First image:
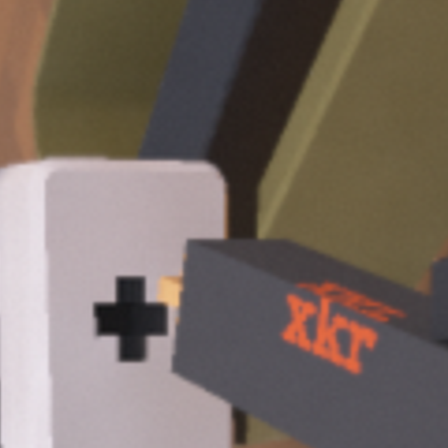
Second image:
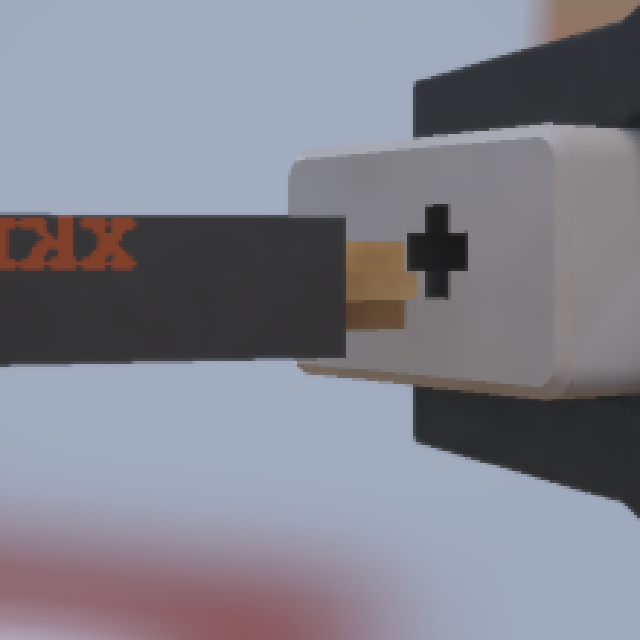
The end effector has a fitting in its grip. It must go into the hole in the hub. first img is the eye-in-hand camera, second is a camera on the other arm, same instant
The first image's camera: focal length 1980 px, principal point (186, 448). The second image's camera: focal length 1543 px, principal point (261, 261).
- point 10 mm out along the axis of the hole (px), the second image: (329, 250)
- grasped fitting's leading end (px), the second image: (400, 285)
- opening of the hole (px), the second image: (437, 251)

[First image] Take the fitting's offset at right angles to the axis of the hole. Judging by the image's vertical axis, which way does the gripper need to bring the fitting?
Down
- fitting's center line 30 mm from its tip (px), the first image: (408, 388)

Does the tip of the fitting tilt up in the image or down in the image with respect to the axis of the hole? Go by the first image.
up

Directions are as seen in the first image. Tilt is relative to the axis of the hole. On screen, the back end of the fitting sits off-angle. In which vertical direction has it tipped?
Down
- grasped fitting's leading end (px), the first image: (189, 286)
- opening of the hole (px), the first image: (131, 319)
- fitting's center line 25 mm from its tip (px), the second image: (55, 287)
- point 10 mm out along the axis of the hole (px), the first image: (193, 316)
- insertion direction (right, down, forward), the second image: [0.84, 0.00, 0.55]
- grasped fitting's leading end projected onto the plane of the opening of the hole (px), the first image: (155, 288)
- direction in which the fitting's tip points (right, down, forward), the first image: [-0.51, -0.30, 0.80]
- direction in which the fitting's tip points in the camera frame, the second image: [0.95, 0.00, 0.30]

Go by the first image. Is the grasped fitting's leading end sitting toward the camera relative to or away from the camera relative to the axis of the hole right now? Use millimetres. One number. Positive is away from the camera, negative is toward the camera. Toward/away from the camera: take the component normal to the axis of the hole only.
2.5
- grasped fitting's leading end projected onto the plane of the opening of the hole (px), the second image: (459, 284)
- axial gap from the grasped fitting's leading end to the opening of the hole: 5.5 mm

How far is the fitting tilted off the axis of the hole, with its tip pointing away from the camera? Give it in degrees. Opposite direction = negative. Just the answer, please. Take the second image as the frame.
-16

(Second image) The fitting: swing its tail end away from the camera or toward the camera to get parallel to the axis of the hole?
toward
